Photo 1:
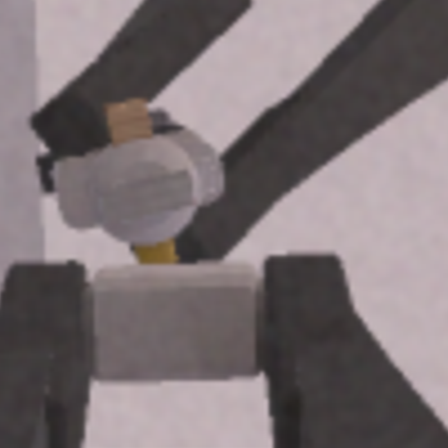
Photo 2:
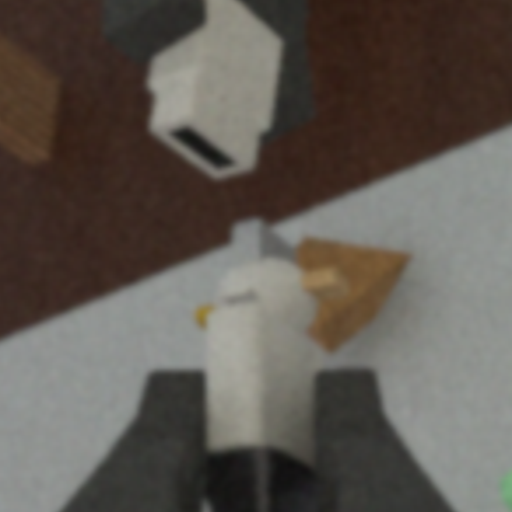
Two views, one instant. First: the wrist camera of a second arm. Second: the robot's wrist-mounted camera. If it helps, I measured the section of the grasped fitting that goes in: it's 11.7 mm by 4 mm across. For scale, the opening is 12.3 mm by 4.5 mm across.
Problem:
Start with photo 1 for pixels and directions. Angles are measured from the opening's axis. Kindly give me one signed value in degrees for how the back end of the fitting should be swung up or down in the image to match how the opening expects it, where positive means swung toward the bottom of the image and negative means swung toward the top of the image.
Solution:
+5°
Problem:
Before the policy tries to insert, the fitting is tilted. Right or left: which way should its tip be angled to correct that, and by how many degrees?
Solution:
Left, 6 degrees
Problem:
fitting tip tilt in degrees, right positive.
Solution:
6
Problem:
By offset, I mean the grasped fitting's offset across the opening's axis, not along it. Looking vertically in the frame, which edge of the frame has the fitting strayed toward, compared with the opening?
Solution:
The top edge
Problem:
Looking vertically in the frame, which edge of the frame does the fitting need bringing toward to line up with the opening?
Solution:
The bottom edge
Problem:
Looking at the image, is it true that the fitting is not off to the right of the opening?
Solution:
Yes
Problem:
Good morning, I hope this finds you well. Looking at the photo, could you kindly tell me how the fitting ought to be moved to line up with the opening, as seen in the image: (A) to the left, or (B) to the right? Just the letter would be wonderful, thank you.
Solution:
B
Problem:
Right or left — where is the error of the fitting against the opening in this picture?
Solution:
Left
